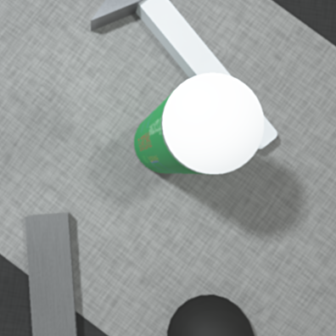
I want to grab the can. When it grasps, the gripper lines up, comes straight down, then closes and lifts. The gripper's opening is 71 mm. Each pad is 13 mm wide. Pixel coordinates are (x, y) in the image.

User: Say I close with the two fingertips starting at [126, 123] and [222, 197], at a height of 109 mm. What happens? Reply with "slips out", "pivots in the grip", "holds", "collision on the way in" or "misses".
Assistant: slips out
